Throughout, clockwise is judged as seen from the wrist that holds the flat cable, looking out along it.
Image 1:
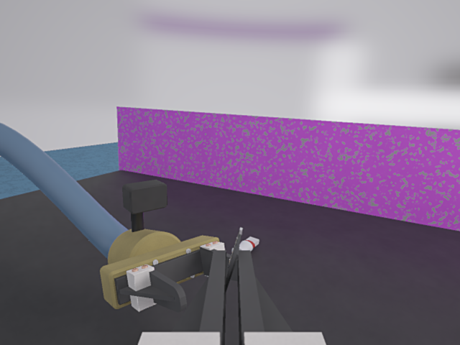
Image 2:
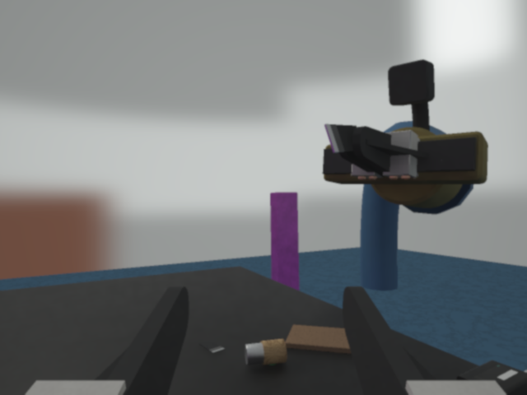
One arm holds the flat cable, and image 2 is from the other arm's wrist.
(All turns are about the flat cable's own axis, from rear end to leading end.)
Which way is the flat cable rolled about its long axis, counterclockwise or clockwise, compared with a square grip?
clockwise
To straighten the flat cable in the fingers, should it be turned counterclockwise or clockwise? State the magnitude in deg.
counterclockwise, 17.8°
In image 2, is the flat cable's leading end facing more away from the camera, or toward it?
toward
